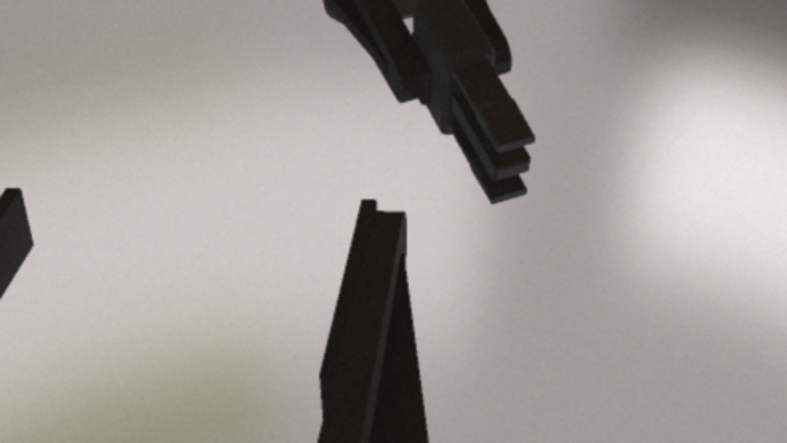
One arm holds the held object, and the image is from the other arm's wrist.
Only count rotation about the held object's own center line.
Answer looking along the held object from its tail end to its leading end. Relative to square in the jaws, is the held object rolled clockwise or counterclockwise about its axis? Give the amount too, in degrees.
2.6 deg counterclockwise

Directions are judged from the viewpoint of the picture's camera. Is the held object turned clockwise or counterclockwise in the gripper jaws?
Clockwise

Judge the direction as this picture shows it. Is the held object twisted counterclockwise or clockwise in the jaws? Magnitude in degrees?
2.6 deg clockwise
